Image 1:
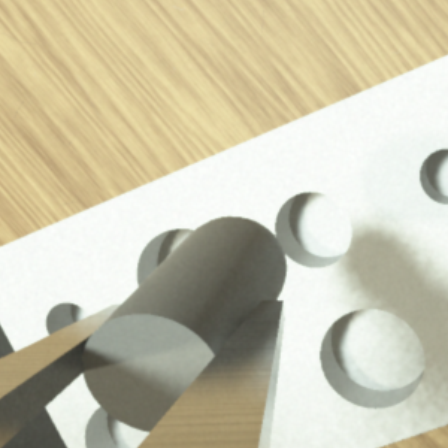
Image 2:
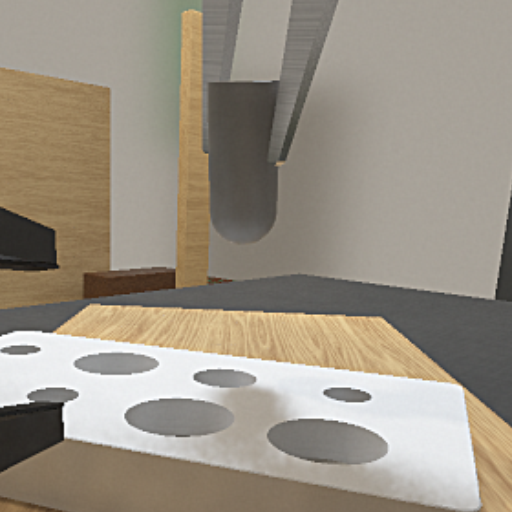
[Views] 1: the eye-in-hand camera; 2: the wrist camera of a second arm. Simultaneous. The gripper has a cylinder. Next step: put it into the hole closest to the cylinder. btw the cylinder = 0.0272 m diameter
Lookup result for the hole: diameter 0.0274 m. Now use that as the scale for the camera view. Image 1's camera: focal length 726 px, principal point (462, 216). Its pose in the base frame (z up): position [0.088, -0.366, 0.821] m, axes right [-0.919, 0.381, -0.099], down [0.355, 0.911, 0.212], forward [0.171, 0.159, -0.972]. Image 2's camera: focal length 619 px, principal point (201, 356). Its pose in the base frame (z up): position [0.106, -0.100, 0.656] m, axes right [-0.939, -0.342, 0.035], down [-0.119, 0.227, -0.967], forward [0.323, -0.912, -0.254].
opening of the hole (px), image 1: (313, 230)
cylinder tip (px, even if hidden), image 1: (248, 248)
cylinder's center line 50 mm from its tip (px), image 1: (175, 346)
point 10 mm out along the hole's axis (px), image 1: (304, 237)
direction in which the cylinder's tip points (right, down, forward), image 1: [0.03, -0.37, 0.93]
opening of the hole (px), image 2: (224, 377)
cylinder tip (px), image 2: (242, 243)
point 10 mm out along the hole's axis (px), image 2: (225, 354)
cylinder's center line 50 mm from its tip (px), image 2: (243, 112)
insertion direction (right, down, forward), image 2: [-0.04, 0.97, 0.25]
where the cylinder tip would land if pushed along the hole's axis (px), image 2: (236, 373)
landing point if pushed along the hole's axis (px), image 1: (310, 207)
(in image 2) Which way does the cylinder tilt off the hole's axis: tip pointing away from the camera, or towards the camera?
away
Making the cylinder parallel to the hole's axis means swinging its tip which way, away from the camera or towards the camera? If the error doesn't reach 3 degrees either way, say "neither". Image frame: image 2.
towards
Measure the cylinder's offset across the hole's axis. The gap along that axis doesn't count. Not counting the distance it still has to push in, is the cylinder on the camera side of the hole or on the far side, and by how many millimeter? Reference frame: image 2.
On the far side, 7 mm.
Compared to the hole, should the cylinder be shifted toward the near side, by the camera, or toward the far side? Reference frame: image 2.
Toward the near side, 7 mm.
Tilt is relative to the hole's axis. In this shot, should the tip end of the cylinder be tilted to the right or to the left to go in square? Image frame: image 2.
It should be tilted to the left.
